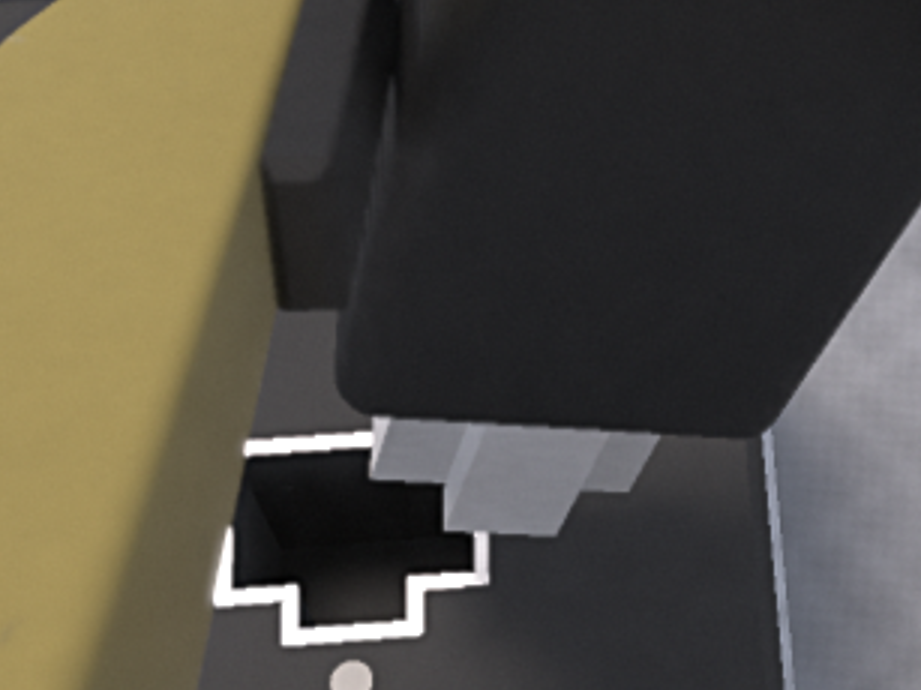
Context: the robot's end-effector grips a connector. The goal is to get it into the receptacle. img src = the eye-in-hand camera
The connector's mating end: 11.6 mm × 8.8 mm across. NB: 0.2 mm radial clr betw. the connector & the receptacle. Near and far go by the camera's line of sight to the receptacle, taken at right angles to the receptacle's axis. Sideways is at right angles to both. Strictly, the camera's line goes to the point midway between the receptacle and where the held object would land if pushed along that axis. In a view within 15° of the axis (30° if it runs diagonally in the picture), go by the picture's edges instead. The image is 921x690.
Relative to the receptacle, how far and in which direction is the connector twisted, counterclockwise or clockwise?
It's twisted 3° clockwise.
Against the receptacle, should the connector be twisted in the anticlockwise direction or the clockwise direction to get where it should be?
anticlockwise
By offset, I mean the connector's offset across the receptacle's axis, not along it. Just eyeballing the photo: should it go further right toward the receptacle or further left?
It should go further left.
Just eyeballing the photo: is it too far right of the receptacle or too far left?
It's too far right.
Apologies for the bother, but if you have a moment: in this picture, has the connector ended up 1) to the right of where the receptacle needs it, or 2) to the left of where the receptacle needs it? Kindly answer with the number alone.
1
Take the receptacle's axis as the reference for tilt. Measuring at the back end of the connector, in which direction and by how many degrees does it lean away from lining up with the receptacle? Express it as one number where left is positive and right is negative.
-13°
